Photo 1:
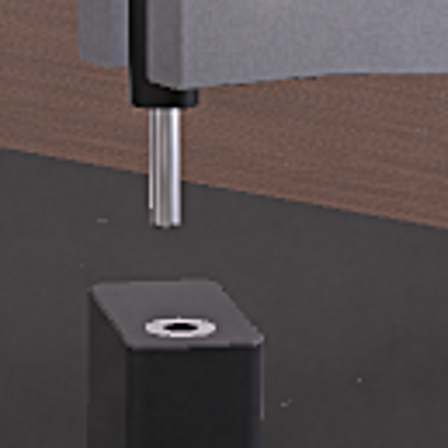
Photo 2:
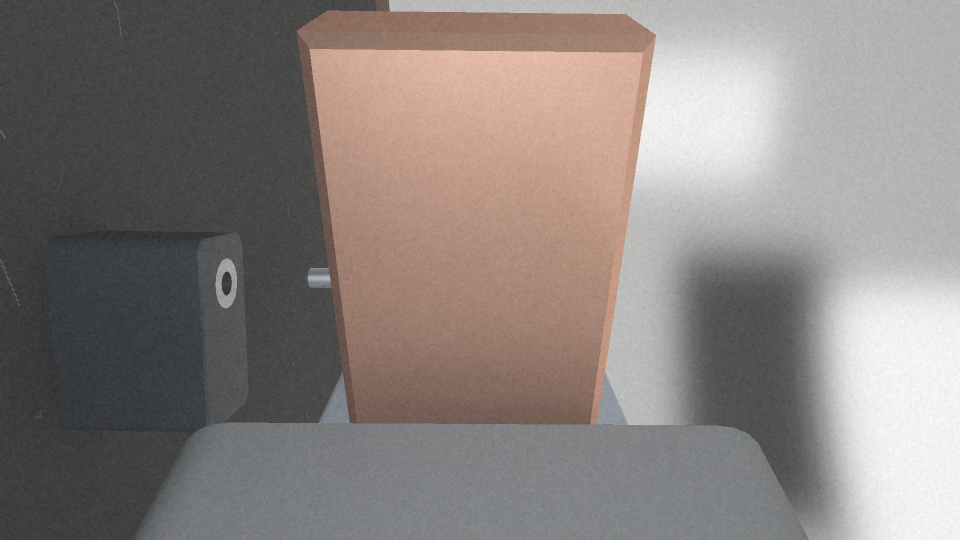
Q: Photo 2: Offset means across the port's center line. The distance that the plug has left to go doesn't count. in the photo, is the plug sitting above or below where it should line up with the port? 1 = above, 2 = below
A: 1
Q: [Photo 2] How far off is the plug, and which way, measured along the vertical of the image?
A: 1.4 mm toward the top
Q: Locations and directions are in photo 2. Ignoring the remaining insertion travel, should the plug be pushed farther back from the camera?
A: No.
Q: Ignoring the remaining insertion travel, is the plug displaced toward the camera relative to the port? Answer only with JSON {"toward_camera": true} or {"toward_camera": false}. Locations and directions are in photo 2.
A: {"toward_camera": false}
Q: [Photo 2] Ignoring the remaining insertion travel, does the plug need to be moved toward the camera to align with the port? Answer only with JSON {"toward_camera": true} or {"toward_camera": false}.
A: {"toward_camera": true}
